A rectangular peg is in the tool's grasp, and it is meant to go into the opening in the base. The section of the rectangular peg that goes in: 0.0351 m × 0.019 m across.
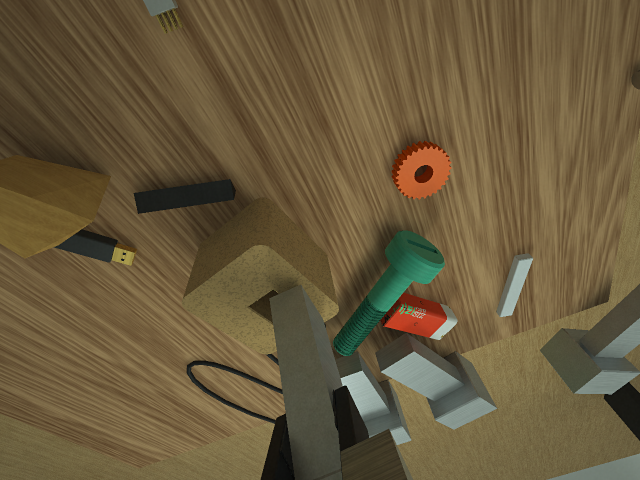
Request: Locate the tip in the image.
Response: (297, 309)
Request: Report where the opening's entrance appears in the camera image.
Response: (281, 313)
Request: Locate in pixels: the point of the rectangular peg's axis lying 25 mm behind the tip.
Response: (305, 345)
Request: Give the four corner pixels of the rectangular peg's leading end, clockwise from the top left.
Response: (269, 298), (300, 284), (322, 318), (294, 330)
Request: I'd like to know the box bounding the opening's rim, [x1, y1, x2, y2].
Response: [248, 290, 312, 334]
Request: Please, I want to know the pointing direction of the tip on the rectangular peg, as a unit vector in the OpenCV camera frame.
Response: [-0.23, -0.61, 0.76]
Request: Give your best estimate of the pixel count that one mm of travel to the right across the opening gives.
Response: 1.7
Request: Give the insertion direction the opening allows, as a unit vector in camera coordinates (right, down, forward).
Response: [-0.12, -0.59, 0.80]
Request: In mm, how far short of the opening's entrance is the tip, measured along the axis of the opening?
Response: 3.5 mm
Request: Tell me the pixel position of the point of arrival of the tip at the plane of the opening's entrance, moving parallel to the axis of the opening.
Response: (297, 304)
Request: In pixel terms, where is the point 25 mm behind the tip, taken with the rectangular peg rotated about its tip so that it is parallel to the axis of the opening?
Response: (300, 345)
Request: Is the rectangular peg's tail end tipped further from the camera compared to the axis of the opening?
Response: yes
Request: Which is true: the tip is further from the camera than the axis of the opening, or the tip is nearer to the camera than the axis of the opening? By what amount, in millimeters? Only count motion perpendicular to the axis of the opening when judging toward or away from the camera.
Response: 7.0 mm nearer
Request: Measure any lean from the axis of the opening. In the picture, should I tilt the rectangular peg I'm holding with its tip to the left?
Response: No
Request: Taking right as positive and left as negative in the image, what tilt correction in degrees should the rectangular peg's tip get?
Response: 6°
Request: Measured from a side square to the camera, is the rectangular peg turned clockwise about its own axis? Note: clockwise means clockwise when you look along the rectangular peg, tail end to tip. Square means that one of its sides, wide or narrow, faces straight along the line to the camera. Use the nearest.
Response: no
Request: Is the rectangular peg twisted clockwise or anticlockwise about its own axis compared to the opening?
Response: clockwise
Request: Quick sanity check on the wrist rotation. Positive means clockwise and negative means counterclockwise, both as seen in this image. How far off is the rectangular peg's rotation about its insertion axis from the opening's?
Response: 16°
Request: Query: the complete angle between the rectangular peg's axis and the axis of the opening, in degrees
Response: 7
